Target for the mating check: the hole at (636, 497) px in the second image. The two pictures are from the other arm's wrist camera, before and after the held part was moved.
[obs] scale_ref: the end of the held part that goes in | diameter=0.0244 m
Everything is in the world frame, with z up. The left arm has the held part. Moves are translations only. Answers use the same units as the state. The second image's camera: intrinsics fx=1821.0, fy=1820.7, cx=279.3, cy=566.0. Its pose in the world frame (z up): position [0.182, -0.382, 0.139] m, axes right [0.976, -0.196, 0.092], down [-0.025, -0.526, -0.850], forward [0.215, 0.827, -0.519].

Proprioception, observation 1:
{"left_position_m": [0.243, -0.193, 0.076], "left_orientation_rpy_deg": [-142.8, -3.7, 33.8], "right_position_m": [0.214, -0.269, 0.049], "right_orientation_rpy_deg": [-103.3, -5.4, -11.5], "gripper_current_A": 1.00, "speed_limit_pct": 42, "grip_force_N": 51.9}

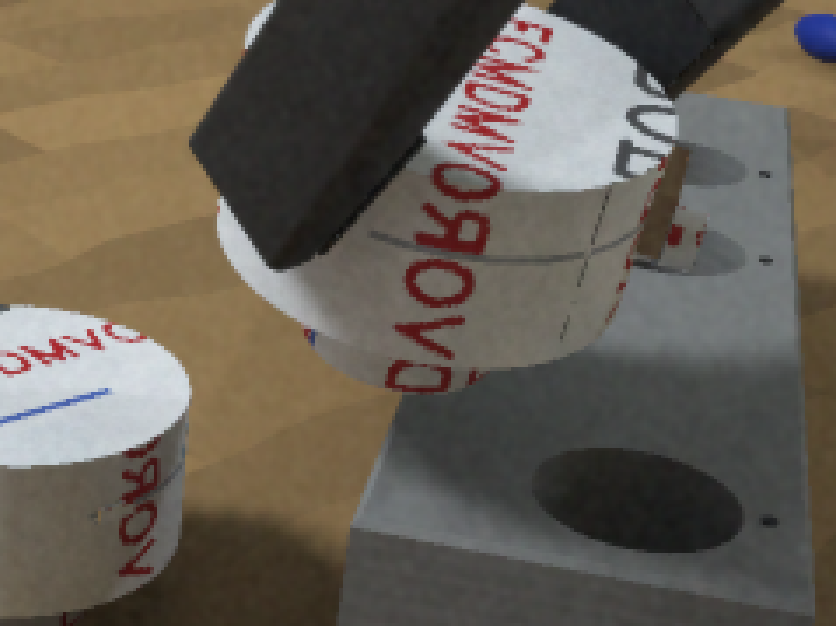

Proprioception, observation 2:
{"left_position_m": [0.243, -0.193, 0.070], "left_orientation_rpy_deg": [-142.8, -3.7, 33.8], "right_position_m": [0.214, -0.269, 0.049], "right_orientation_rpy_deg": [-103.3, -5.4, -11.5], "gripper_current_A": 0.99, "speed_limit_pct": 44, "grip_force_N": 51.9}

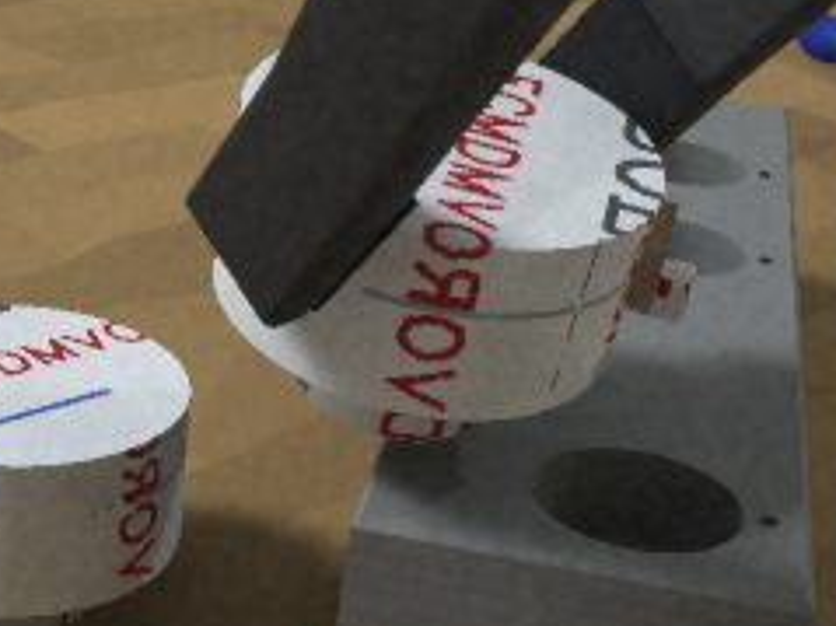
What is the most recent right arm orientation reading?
[-103.3, -5.4, -11.5]

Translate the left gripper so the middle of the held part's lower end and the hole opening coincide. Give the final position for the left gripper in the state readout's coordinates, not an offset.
[0.268, -0.214, 0.065]
